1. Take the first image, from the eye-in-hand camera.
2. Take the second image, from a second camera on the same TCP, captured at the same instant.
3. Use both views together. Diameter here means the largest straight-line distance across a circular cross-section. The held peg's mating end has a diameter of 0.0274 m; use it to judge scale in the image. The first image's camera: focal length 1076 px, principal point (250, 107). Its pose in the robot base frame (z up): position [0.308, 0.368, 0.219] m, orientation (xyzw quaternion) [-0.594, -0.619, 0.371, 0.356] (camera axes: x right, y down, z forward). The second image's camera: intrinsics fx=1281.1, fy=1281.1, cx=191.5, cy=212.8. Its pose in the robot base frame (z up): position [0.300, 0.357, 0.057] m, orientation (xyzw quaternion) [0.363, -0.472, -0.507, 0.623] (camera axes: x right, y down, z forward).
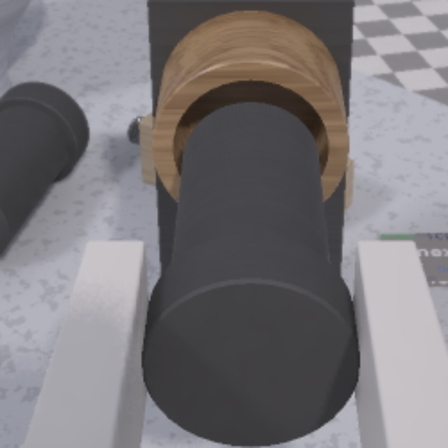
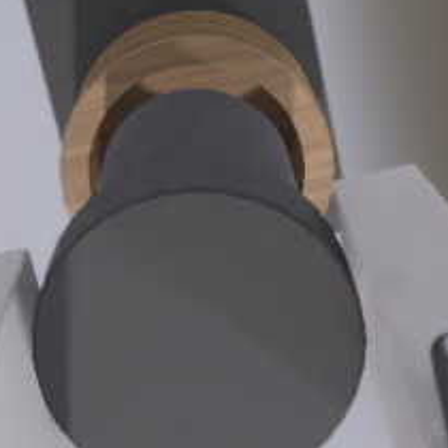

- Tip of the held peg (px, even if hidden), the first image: (250, 157)
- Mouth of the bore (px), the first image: (250, 149)
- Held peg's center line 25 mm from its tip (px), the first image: (250, 227)
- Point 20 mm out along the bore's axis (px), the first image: (250, 203)
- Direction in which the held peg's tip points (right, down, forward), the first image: [0.00, -0.47, 0.88]
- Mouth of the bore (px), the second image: (196, 172)
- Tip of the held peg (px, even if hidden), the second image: (196, 177)
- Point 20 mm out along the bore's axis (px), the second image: (197, 212)
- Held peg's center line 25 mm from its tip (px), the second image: (197, 231)
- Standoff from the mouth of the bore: 2.9 mm
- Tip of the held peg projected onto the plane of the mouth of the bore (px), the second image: (196, 172)
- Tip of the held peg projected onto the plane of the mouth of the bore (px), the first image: (250, 149)
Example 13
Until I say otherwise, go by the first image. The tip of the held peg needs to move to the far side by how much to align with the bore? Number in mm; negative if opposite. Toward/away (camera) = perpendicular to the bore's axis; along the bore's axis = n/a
0.0
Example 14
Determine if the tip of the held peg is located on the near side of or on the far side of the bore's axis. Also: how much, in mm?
0.0 mm
